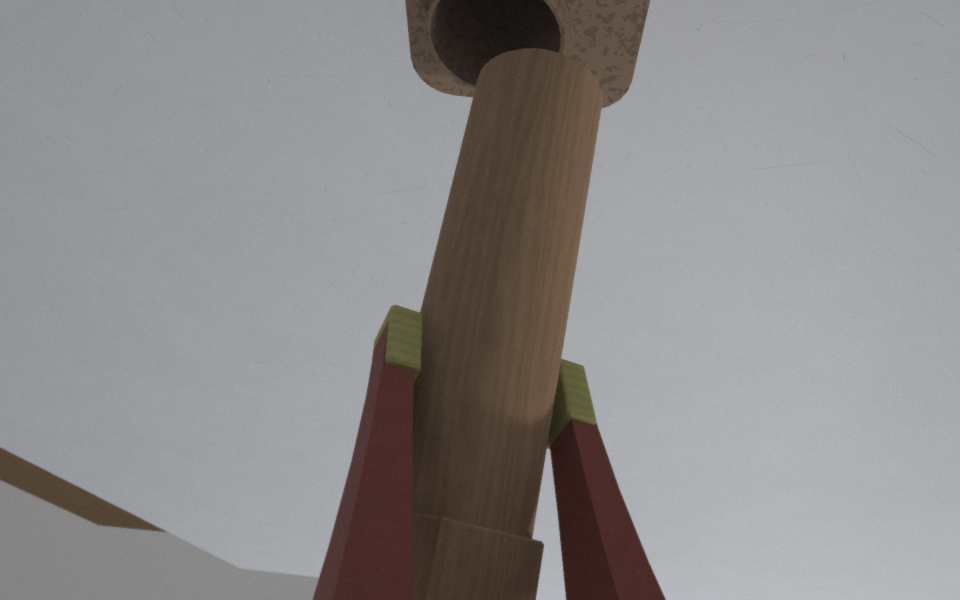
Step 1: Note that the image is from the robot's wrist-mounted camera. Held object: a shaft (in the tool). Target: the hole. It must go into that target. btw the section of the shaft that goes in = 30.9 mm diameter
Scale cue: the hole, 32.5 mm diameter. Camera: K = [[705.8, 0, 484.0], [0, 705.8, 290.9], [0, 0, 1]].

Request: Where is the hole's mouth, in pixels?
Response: x=495, y=38
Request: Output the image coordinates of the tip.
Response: x=540, y=87
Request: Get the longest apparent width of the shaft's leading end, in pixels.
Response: 109
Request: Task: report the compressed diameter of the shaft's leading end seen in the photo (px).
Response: 71
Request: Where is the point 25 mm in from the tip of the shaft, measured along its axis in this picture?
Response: x=523, y=173
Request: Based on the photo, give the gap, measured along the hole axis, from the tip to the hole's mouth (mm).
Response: 8.9
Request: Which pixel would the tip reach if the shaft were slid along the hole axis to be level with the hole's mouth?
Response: x=544, y=64
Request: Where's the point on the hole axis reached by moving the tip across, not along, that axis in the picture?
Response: x=489, y=61
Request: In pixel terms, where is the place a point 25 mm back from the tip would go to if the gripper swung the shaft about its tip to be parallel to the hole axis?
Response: x=528, y=160
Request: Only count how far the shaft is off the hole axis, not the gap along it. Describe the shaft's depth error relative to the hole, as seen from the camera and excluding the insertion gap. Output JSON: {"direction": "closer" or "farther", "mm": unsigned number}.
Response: {"direction": "farther", "mm": 4.5}
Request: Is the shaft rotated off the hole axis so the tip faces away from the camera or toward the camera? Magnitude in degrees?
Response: 11° toward
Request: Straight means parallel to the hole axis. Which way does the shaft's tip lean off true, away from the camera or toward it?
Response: Toward
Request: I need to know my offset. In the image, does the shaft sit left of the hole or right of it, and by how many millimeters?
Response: Right of it, 13.4 mm
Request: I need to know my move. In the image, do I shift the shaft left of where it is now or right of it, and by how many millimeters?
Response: Left of it, 13.4 mm
